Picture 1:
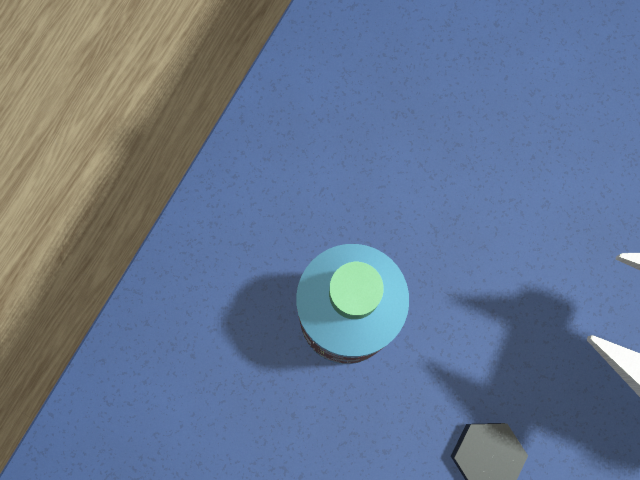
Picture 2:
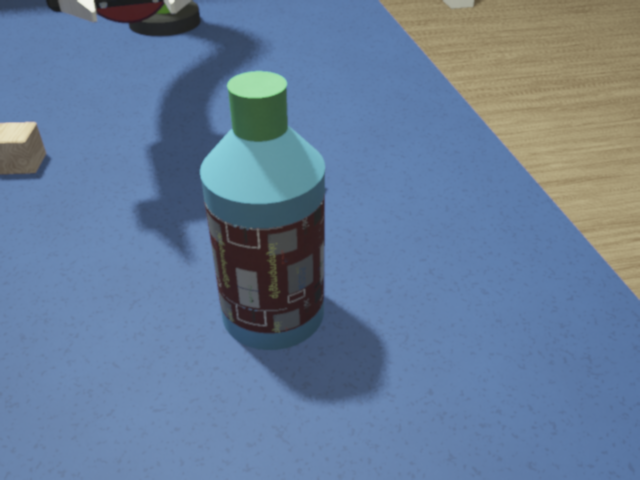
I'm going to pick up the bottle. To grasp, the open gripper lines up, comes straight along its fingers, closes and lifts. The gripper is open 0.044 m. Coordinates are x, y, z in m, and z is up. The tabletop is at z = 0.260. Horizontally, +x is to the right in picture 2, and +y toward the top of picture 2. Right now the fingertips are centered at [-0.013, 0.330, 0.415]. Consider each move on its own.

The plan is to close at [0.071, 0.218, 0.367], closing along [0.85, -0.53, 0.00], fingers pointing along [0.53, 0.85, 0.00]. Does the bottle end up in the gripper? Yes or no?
No

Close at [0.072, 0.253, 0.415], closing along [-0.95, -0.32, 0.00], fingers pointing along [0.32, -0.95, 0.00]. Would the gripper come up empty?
Yes.

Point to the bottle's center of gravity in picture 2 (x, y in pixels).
[267, 233]
